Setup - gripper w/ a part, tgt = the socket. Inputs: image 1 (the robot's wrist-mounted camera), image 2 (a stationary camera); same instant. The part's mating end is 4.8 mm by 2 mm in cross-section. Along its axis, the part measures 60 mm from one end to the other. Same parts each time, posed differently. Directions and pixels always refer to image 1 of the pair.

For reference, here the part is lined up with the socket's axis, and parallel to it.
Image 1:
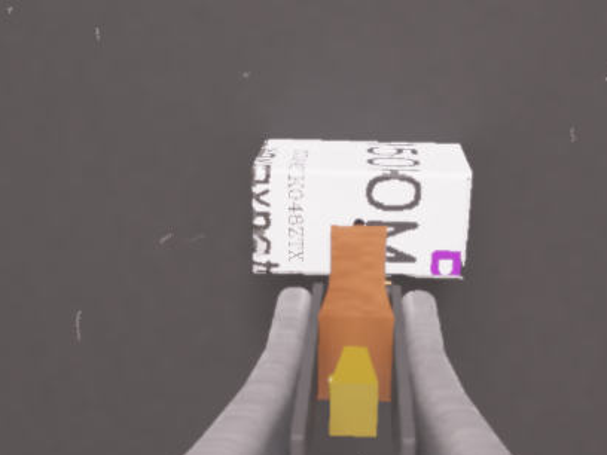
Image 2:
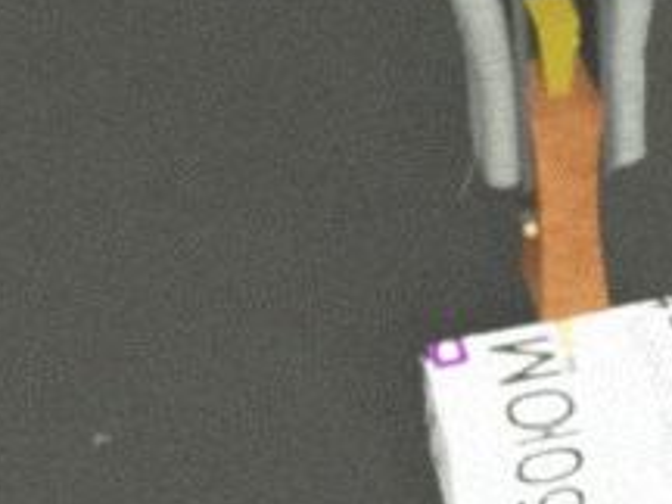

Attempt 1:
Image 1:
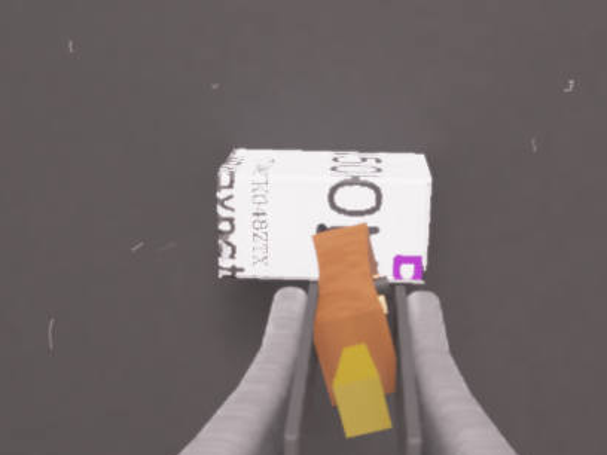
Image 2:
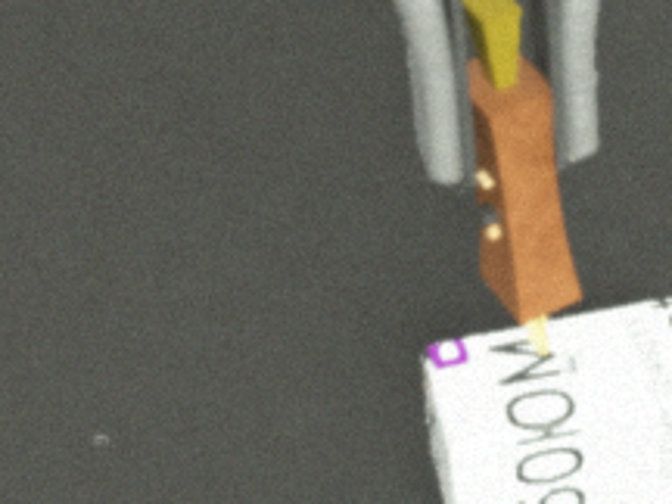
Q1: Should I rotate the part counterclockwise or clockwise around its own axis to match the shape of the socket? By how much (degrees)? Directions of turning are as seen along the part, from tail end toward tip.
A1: Clockwise, 14.8 degrees

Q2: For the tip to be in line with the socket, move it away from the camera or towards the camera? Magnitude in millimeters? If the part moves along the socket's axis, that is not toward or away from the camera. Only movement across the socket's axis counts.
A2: Away, 1.7 mm

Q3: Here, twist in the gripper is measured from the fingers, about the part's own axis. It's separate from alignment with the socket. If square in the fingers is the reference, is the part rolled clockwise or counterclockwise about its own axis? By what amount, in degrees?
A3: Counterclockwise, 14.7 degrees

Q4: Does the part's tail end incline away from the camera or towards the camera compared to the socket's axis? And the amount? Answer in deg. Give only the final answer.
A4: Away, 1.1 degrees

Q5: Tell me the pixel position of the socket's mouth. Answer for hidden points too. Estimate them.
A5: [321, 236]
